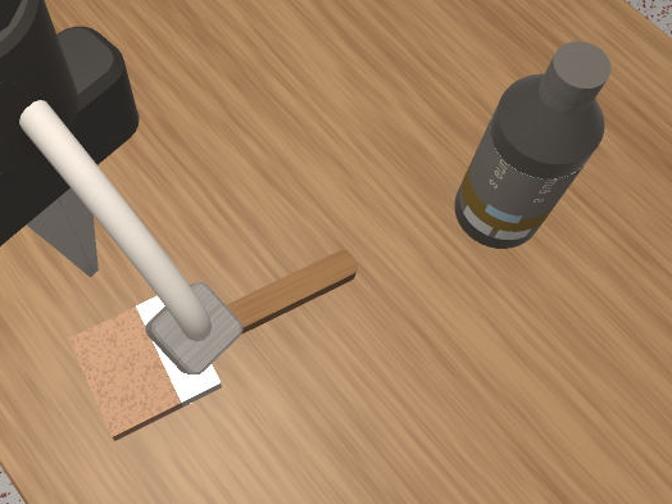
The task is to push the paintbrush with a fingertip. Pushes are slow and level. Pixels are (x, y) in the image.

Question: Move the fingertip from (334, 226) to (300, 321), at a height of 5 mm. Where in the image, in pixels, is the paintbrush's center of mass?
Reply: (190, 340)

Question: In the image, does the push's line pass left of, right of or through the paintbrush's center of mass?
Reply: Right of it

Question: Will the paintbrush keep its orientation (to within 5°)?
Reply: No
